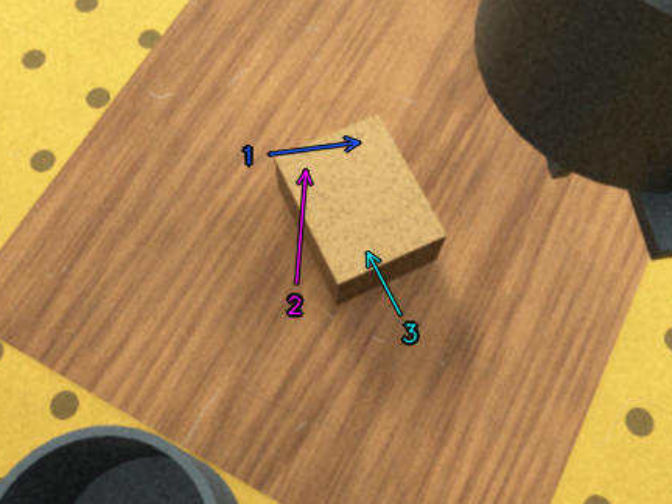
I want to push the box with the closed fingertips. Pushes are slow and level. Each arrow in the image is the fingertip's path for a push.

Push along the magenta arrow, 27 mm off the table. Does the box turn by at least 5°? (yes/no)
yes
